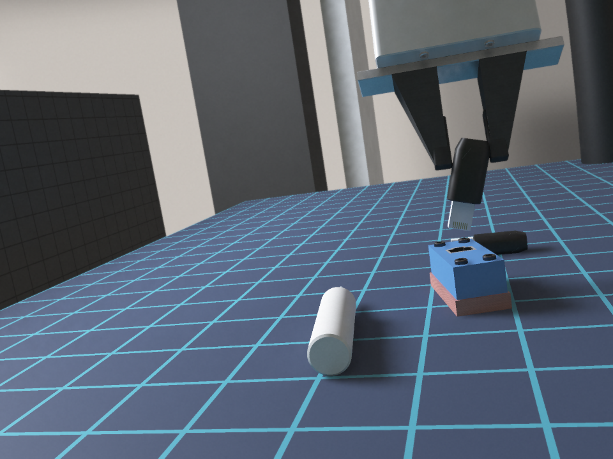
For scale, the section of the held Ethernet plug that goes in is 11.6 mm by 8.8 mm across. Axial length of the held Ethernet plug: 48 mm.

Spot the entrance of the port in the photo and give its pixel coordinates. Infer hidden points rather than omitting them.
(460, 249)
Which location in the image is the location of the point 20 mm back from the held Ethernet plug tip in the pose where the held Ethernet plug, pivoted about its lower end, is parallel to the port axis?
(454, 192)
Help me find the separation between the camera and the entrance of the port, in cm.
33.3 cm
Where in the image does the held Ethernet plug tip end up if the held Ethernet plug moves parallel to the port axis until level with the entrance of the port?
(461, 248)
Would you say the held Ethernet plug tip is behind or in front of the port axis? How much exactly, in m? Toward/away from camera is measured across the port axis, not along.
Can't tell exactly from this view: somewhere between 0.001 m in front and 0.010 m behind. I'd look again from closer, or from another side.
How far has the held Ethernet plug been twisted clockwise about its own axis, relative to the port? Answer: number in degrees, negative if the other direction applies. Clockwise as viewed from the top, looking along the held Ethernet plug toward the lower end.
10
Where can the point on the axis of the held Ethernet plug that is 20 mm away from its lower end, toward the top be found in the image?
(465, 192)
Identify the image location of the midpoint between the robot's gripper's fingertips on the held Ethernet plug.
(471, 163)
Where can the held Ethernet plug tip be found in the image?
(458, 228)
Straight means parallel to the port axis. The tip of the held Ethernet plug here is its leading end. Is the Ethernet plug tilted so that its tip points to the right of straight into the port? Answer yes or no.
no
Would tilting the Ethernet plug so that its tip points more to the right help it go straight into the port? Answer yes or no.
yes
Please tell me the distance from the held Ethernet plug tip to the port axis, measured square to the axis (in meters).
0.003 m
